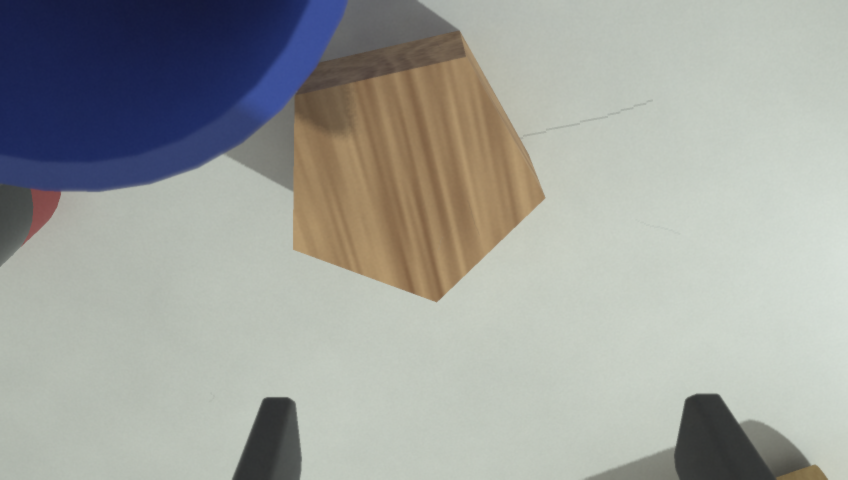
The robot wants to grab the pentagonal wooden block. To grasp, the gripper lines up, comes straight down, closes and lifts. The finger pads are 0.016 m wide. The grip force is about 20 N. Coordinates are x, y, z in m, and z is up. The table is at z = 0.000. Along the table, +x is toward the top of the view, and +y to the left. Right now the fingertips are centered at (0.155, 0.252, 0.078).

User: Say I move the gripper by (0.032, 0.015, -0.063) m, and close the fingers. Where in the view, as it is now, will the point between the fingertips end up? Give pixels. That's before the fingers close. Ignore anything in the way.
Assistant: (399, 115)

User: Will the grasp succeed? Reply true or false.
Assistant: true
